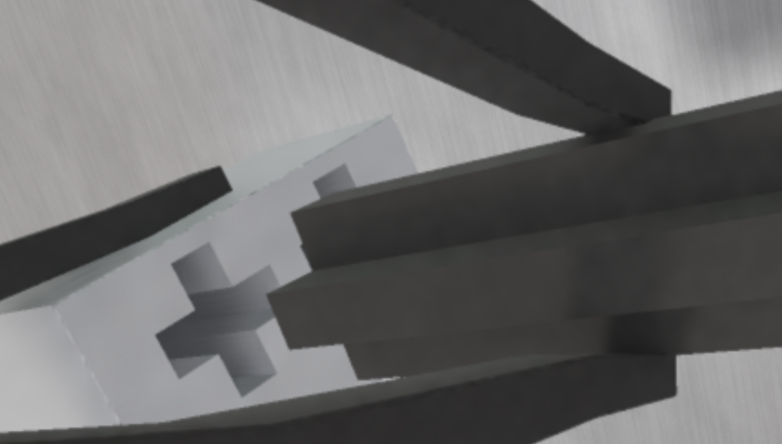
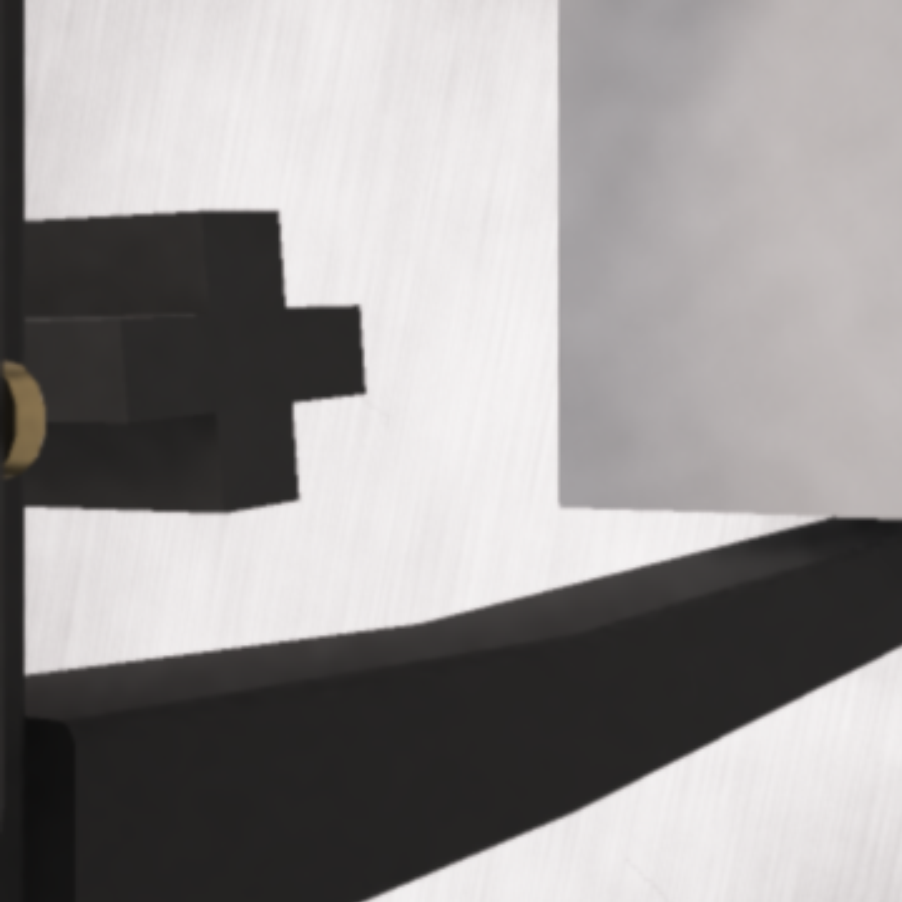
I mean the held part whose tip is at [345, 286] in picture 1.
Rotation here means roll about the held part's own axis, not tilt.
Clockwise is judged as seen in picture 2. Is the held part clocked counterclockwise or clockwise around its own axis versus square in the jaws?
Clockwise

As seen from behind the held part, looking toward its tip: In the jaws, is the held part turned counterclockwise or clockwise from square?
Counterclockwise
